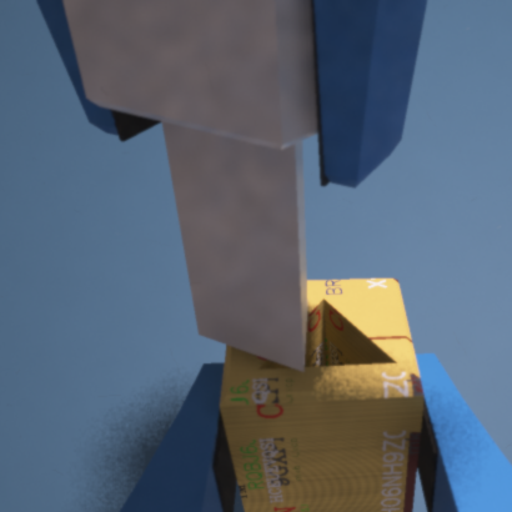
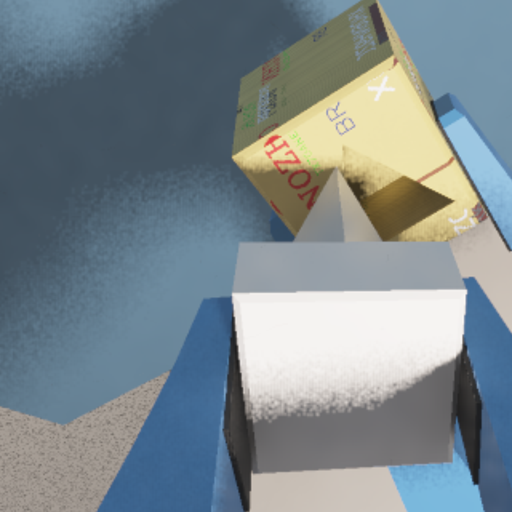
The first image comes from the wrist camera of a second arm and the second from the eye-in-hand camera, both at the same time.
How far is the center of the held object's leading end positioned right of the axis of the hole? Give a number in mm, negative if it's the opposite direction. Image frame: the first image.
-11
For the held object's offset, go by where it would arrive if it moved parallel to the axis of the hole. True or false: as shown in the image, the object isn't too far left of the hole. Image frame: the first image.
False
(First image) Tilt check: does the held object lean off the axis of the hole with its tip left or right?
Left
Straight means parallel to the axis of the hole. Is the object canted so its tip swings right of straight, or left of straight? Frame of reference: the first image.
Left
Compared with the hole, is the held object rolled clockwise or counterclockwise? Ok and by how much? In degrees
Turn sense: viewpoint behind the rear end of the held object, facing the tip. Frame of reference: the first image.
Clockwise, 33 degrees
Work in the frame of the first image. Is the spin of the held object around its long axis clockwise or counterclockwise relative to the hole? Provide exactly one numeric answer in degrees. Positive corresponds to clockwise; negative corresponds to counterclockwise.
+33
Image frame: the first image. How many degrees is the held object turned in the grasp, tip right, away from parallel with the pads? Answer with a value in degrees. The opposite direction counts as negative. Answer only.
0
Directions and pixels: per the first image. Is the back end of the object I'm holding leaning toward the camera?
No.
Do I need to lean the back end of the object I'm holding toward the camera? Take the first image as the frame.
Yes.
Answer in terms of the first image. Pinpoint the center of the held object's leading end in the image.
x=270, y=336
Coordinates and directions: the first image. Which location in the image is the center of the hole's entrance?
x=327, y=341
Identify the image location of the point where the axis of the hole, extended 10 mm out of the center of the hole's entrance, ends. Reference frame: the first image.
x=324, y=298
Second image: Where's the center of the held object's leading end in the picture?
x=337, y=230
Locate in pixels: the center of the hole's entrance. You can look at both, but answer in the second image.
x=383, y=204
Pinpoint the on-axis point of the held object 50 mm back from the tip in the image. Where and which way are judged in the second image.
x=350, y=357
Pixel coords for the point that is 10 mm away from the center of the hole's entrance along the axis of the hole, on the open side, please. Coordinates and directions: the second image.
x=388, y=227
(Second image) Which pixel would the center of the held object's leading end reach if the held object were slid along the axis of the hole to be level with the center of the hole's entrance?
x=337, y=227
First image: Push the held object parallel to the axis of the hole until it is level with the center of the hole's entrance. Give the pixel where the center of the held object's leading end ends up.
x=271, y=341
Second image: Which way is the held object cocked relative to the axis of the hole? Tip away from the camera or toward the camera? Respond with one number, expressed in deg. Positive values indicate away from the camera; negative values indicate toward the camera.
+5
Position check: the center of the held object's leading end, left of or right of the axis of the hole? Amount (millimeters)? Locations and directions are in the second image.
Left, 10 mm
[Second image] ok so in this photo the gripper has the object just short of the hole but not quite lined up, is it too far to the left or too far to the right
too far to the left
